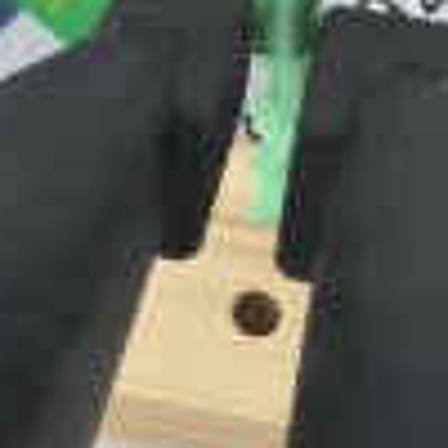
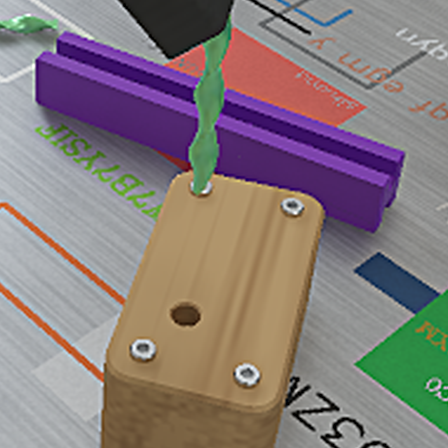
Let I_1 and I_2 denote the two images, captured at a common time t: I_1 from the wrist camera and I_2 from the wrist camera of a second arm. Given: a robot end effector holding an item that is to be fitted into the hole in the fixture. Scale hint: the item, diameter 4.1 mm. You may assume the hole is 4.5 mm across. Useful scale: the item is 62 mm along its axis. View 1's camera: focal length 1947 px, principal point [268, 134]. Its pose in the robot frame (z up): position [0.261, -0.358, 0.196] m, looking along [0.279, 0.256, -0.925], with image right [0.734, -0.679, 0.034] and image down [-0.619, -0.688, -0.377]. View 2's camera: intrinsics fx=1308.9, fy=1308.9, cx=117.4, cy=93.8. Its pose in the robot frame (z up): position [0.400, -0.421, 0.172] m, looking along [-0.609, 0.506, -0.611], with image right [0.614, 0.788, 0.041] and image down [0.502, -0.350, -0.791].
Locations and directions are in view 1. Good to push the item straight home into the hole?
Yes. It's lined up and straight, so guide it straight in.
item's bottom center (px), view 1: [267, 215]
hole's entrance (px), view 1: [257, 312]
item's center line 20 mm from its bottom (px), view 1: [277, 119]
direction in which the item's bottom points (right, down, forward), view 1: [-0.03, 0.38, 0.93]
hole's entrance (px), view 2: [186, 314]
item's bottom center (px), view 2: [199, 185]
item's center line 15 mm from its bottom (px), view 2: [208, 101]
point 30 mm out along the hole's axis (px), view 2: [201, 167]
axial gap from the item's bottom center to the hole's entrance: 26.7 mm
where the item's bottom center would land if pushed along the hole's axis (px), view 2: [186, 314]
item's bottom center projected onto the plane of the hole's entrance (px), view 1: [258, 312]
